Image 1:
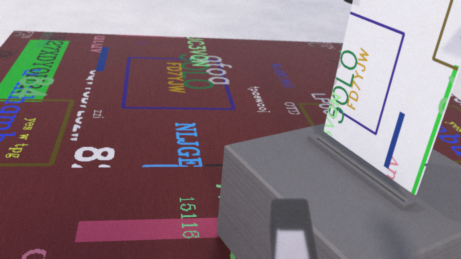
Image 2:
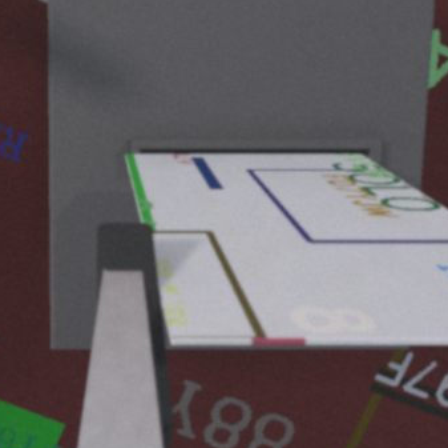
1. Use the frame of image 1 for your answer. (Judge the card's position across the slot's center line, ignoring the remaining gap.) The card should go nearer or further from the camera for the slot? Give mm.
Further, 3.1 mm.
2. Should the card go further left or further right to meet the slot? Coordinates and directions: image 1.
left
